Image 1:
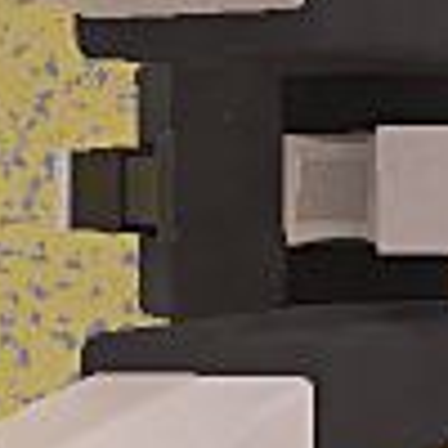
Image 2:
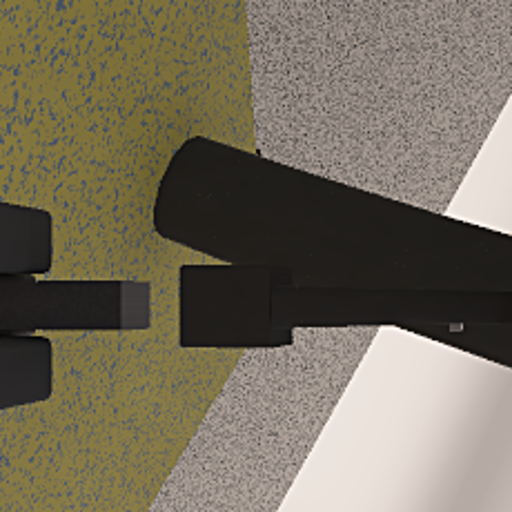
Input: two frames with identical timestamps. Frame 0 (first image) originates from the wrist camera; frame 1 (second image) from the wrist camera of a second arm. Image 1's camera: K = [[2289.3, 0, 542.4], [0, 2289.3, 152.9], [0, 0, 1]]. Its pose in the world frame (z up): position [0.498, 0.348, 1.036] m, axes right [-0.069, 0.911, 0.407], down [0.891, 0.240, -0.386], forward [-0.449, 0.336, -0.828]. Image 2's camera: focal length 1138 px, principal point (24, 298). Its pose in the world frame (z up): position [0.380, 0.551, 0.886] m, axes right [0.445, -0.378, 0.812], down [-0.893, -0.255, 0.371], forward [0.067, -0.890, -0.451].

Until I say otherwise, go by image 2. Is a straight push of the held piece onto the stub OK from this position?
Yes. It's lined up and straight, so push it straight on.
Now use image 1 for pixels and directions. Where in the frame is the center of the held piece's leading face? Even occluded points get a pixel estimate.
(243, 188)
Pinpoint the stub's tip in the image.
(224, 188)
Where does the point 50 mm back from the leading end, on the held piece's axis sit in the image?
(387, 187)
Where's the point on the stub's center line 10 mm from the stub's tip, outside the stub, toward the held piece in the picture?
(246, 188)
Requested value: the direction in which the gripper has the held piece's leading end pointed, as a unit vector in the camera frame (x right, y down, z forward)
[-0.35, 0.02, 0.94]
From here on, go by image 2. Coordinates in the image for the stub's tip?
(136, 305)
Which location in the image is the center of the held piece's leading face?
(194, 305)
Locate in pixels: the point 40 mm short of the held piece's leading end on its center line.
(501, 306)
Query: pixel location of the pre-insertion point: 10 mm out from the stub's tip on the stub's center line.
(204, 305)
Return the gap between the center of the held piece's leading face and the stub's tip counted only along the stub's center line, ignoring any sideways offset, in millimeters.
8.6 mm
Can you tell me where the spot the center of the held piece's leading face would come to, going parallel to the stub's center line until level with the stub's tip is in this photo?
(136, 305)
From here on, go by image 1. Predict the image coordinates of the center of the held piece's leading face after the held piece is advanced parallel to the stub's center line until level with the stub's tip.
(224, 188)
